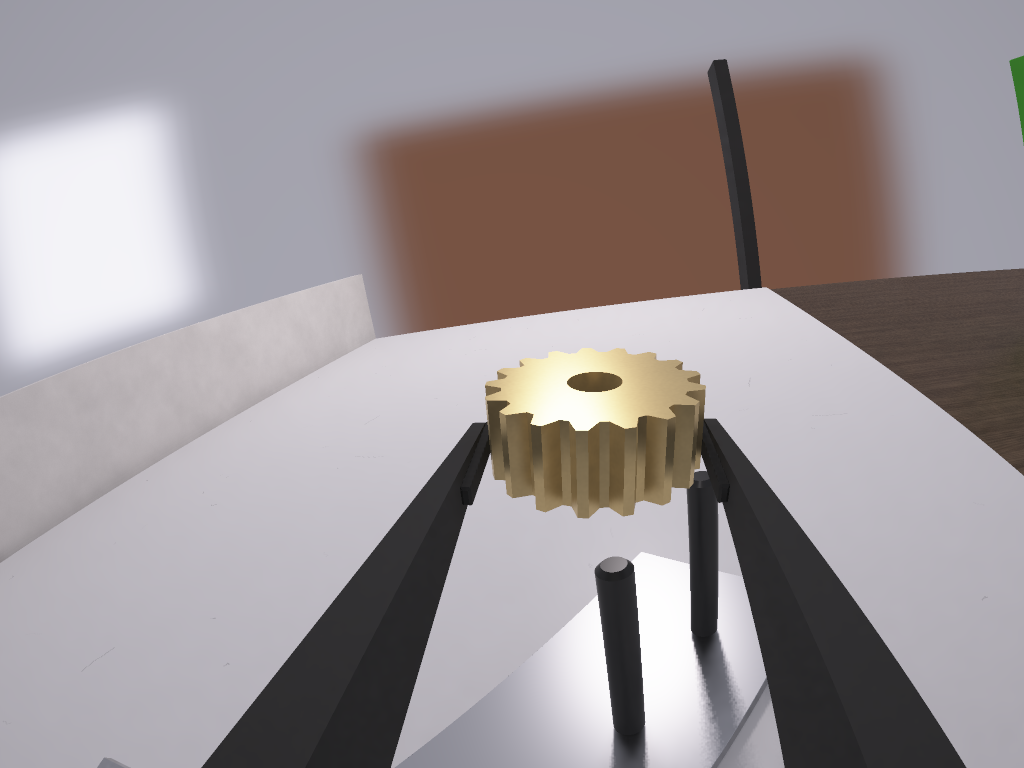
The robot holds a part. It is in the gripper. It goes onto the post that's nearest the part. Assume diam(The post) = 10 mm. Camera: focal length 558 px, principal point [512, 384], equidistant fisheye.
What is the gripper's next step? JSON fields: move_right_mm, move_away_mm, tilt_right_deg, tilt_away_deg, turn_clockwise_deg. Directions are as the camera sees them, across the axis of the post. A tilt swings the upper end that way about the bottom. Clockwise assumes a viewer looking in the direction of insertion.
{"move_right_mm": 1.2, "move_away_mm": 1.6, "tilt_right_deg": -6, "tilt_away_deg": 5, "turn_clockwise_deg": 0}
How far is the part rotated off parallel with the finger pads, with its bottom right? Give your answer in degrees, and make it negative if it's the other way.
0
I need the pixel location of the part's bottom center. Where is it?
[595, 458]
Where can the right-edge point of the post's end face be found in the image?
[627, 562]
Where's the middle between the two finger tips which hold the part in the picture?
[594, 427]
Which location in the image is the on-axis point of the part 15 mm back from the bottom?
[595, 396]
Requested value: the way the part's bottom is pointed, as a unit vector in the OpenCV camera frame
[0.07, 0.93, 0.36]
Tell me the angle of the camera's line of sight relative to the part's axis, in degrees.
61°
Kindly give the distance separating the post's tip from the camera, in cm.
14.1 cm
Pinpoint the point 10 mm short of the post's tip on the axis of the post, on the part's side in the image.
[609, 530]
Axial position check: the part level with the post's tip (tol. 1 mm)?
no
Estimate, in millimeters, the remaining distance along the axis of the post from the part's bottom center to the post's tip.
30.2 mm
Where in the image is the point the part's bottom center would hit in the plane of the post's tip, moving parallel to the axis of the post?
[609, 568]
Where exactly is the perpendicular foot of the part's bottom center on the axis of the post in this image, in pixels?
[600, 454]
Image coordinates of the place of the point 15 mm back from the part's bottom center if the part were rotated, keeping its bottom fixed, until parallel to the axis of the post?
[586, 394]
